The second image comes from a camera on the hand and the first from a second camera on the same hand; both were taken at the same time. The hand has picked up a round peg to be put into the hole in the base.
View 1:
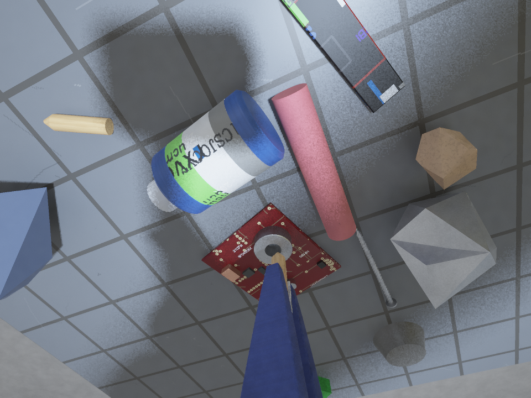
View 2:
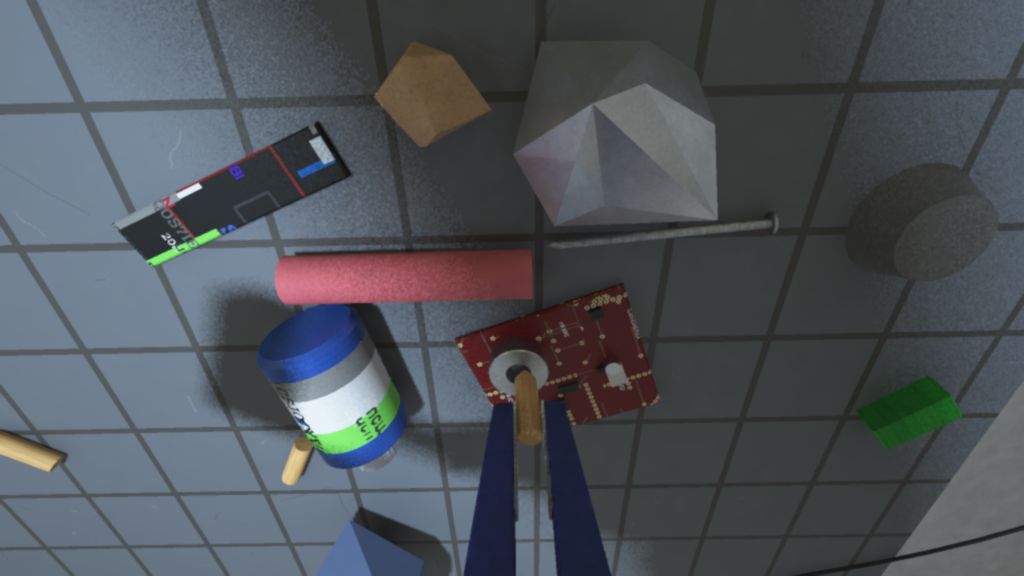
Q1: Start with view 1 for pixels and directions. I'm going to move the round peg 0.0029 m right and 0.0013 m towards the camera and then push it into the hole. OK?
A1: No. That move goes the wrong way. Tilt the round peg's rear end 2° towards the camera, pivoting on its leading end. Move the round peg 0.0029 m left and 0.0013 m towards the camera. Then slide it straight in.
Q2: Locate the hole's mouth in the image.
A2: [273, 250]
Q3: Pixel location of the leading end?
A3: [277, 253]
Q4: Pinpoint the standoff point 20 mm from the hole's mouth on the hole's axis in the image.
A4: [273, 274]
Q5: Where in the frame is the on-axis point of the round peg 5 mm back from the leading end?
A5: [278, 259]
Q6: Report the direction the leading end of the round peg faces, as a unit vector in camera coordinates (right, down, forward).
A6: [-0.02, -0.54, 0.84]
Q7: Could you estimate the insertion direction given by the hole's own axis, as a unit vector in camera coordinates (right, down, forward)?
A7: [0.00, -0.51, 0.86]
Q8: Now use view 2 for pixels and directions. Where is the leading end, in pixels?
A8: [524, 372]
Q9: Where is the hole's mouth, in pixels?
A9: [518, 374]
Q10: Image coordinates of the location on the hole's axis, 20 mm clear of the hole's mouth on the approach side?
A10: [519, 412]
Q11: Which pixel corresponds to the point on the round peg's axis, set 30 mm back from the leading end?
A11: [530, 434]
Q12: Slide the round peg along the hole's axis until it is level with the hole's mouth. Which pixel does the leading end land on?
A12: [524, 369]
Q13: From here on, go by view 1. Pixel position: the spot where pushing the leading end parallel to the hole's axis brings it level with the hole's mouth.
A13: [277, 252]
